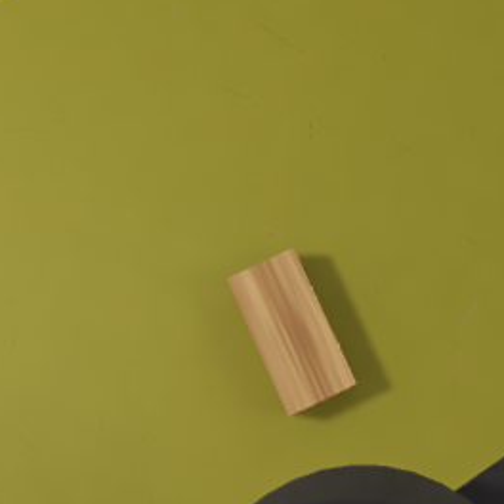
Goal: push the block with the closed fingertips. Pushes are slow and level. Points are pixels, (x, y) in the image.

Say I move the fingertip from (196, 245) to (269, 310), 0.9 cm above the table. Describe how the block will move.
It slides along with almost no turn.
